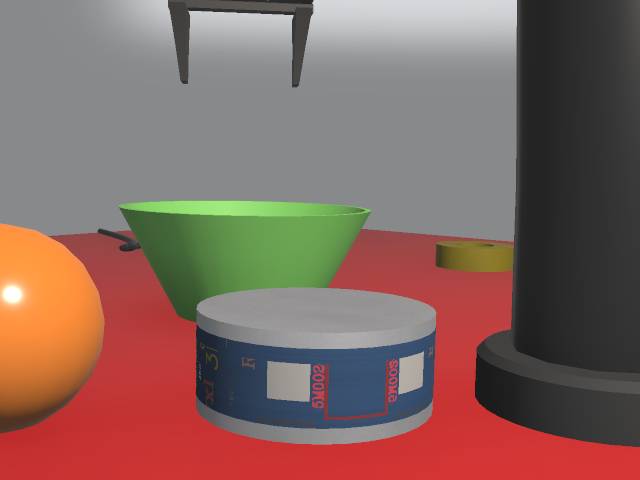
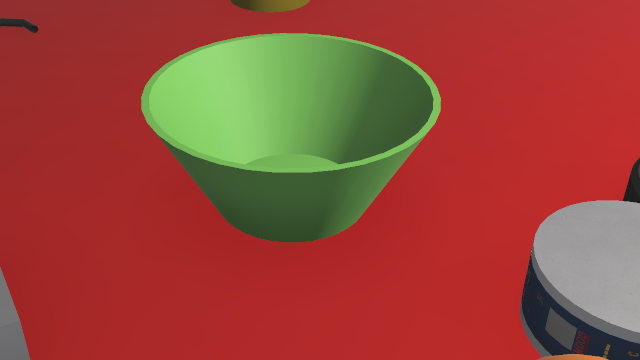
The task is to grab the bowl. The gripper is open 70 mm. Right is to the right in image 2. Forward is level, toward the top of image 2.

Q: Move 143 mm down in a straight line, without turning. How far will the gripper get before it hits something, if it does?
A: About 128 mm
